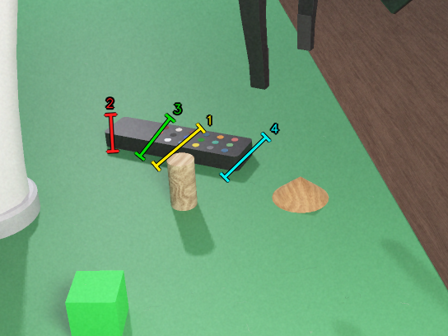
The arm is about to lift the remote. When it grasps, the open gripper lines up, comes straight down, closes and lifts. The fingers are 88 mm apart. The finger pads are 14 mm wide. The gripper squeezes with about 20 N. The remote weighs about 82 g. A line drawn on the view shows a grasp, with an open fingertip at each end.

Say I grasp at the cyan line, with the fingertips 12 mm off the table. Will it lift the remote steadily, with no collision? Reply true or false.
false
